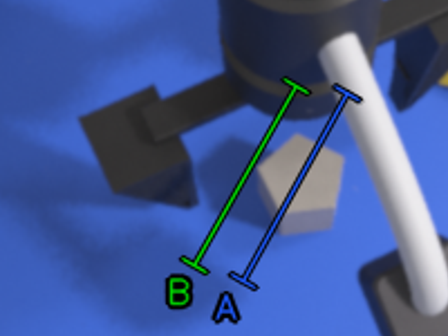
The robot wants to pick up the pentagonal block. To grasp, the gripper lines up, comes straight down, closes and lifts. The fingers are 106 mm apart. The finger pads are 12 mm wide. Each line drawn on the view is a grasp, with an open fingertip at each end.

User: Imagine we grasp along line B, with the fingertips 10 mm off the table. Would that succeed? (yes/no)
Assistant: no
